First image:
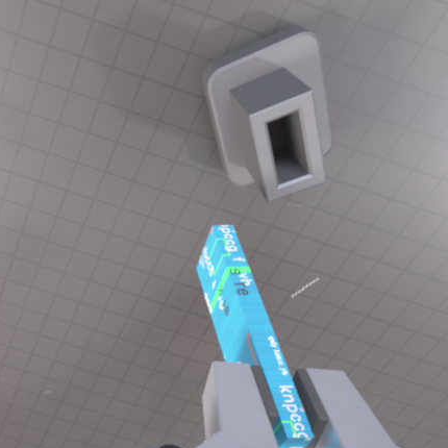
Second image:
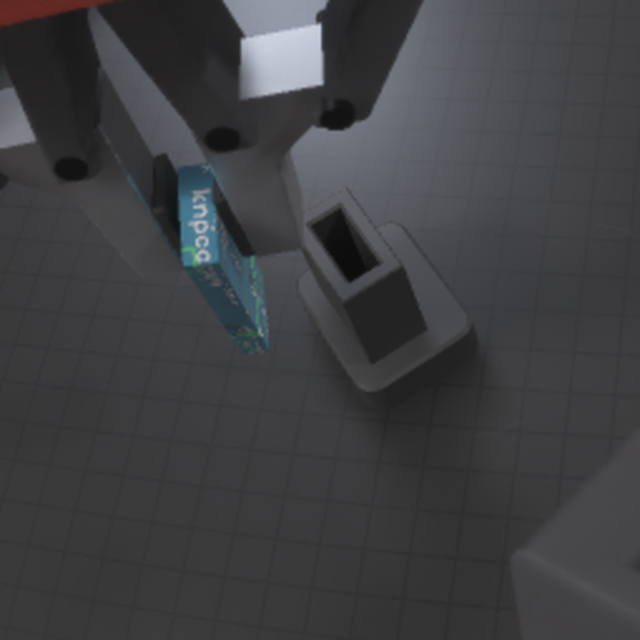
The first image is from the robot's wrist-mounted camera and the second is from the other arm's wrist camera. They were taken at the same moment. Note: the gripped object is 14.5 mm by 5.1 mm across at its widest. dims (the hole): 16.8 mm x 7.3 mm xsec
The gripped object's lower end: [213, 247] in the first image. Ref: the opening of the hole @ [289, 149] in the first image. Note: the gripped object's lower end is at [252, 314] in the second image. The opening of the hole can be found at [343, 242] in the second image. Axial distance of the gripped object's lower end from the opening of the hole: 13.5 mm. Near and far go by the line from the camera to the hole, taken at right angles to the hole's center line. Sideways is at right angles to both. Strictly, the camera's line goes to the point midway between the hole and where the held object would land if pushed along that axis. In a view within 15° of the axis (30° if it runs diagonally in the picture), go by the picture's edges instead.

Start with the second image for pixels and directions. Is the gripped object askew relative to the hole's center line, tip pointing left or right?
left
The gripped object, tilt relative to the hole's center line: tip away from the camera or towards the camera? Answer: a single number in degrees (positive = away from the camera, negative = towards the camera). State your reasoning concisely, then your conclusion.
Tip at [252, 314]
50 mm back along its center line: [208, 234]
If it were straight, that would be at [159, 155]
The difference has a component of 81.7 px towards the camera
At about 5.14 px/mm, that's 81.7 / 5.14 = 15.9 mm
Its tail end leans asin(15.9 / 50) = 19° that way, so its tip points away from the camera
=> +19
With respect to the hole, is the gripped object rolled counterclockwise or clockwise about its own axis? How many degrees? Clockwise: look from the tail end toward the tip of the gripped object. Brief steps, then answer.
Across its tip, its midline runs from [239, 315] to [266, 312]
Matched to the hole, that would run from [241, 321] to [264, 307]
So it's rolled about 26° clockwise
=> clockwise, 26°
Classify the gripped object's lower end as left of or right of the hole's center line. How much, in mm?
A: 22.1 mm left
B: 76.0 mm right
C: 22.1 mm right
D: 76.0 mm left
A
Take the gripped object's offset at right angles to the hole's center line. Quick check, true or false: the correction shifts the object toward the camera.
False
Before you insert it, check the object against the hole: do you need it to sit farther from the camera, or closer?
Farther
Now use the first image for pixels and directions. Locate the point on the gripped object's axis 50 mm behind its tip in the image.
[271, 413]
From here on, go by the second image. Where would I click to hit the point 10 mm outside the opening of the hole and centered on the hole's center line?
[332, 215]
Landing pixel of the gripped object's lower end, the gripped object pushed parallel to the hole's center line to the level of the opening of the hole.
[273, 347]
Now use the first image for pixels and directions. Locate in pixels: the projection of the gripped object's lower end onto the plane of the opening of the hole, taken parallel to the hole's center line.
[205, 225]
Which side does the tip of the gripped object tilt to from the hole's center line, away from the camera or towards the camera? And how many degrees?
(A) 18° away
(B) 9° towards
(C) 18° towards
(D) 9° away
C
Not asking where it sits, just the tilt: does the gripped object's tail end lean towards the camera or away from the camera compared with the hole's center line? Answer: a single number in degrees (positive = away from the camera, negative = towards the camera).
+18
